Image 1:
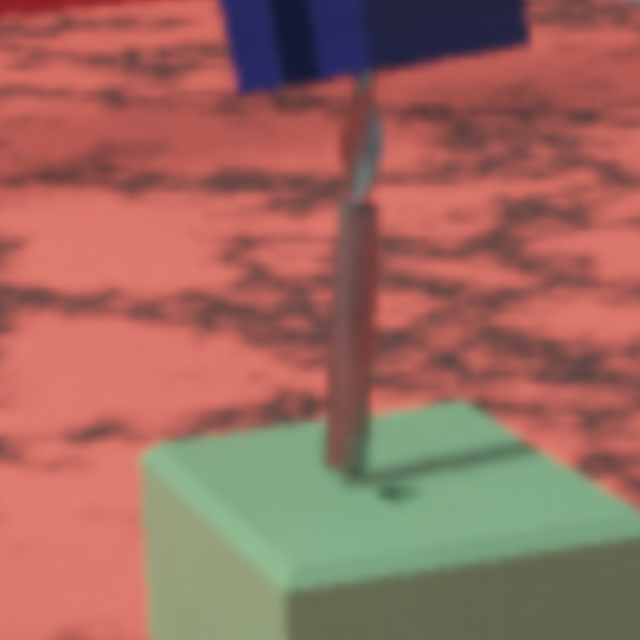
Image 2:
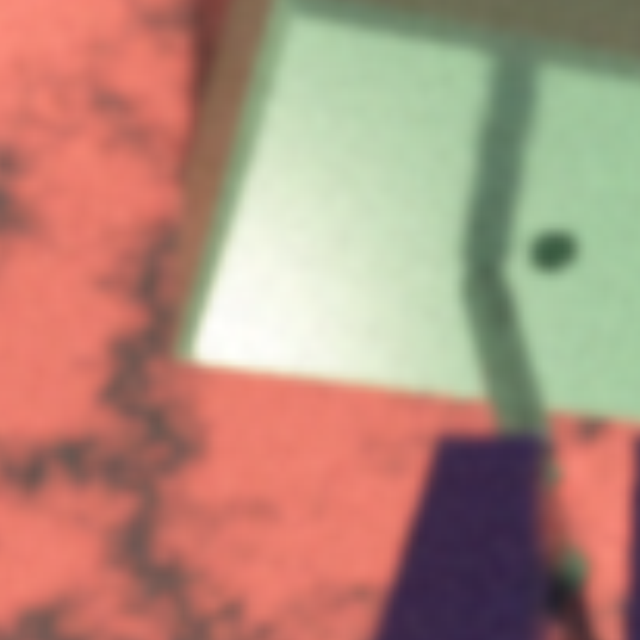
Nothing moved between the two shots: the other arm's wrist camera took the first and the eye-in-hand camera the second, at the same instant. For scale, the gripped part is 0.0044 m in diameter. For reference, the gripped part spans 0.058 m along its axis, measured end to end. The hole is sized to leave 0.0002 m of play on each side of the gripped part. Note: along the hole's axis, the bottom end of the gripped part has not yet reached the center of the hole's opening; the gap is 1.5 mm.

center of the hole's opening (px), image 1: (401, 493)
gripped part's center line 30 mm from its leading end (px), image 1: (360, 162)
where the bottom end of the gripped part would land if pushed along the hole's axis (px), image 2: (481, 274)
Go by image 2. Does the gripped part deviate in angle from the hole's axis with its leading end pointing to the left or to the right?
left
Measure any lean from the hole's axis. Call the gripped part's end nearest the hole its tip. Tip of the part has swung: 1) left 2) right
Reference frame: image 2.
1
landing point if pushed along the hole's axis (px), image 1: (346, 483)
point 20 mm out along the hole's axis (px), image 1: (391, 289)
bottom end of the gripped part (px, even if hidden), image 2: (483, 284)
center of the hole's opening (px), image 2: (553, 251)
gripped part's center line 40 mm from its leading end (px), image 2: (562, 570)
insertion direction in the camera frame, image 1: [0.05, 0.99, 0.11]
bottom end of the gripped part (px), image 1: (345, 468)
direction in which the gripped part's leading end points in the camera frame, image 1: [-0.05, 1.00, 0.07]
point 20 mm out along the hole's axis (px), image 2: (589, 394)
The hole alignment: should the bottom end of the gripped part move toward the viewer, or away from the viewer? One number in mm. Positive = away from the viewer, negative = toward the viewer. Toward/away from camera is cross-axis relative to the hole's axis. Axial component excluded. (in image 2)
-0.7
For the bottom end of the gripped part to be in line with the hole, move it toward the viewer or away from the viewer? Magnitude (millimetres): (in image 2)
toward, 0.7 mm
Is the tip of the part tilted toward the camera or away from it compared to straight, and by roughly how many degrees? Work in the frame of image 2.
Away from the camera, 5.7°
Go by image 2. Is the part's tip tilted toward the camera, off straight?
No.
